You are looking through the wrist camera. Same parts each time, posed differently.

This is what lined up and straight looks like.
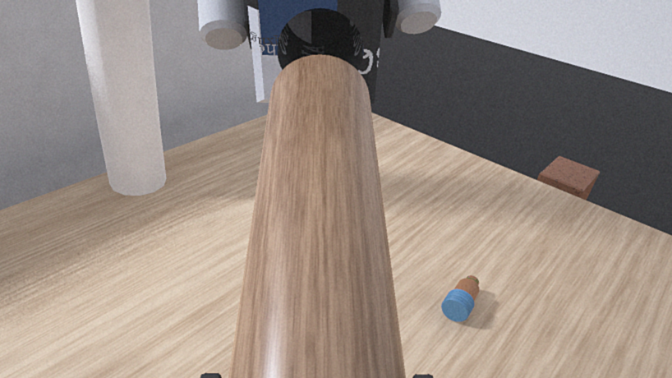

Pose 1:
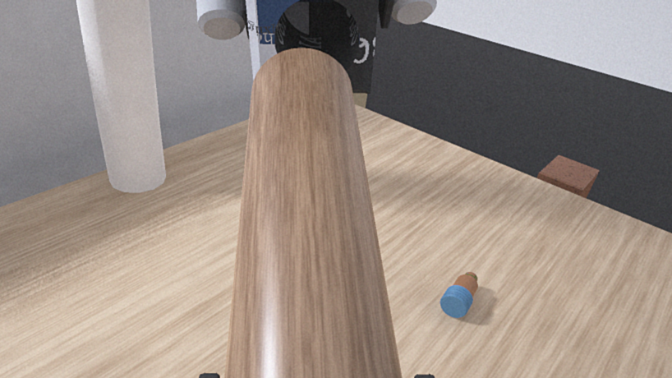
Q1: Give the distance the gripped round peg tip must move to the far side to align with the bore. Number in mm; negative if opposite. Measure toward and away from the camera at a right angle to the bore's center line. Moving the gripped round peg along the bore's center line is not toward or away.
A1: 0.1
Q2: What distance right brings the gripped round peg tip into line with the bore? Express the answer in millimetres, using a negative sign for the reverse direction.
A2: 2.8
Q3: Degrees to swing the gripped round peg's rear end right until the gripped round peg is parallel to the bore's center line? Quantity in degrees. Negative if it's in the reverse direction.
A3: -3
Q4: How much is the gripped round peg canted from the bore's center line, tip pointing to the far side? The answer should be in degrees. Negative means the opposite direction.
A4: -1
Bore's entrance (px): [317, 41]
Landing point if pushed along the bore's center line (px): [305, 40]
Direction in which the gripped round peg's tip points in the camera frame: [-0.06, -0.73, 0.69]

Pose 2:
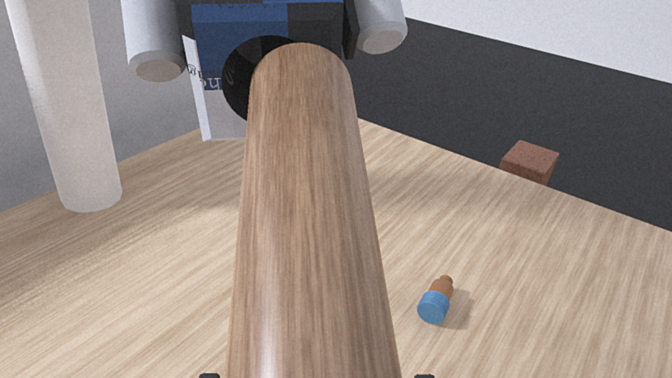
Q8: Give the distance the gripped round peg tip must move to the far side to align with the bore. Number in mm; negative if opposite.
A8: -0.1
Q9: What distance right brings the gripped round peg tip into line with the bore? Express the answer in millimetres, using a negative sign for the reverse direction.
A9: -5.8
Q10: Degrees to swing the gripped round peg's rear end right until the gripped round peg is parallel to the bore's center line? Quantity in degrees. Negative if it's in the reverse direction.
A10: 2
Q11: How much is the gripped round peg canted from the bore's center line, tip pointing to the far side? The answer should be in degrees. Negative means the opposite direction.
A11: -1
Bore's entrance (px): [272, 84]
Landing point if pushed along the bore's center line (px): [300, 83]
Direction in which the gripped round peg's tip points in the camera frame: [-0.06, -0.74, 0.67]
